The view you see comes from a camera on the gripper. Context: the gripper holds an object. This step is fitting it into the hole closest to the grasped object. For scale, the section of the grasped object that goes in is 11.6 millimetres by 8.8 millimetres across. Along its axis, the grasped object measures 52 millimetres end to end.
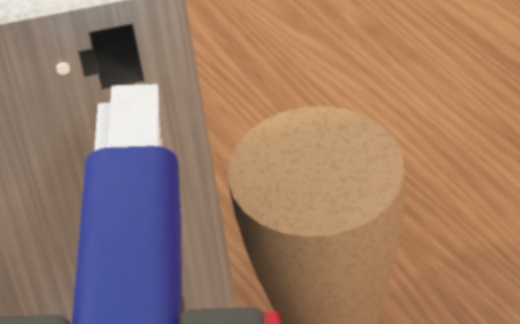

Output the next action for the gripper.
Tilt the object's tail end 8 deg right, pivoting on its tip. Twist it 5 deg counterclockwise, as seen from its tail end. Move the object 2 mm left and 1 mm to the near side. Then push it straight in.
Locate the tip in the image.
(137, 113)
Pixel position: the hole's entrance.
(117, 57)
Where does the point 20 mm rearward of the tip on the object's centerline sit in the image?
(133, 218)
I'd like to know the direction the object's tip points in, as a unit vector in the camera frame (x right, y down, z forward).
[-0.03, -0.58, 0.81]
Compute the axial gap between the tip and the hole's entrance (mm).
12
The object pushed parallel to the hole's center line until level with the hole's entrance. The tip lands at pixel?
(128, 61)
